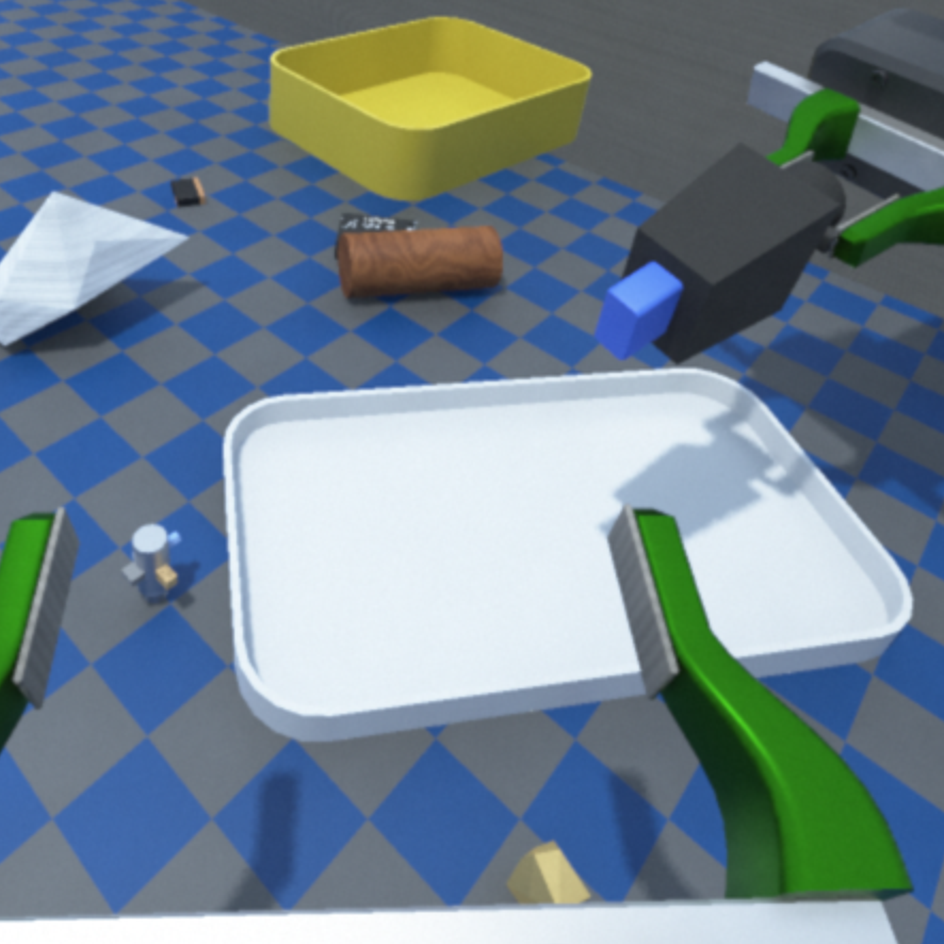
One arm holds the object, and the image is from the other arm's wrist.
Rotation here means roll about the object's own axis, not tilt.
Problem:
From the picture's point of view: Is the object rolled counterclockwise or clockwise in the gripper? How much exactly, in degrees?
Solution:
9° clockwise
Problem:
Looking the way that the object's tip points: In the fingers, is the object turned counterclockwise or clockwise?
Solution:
counterclockwise
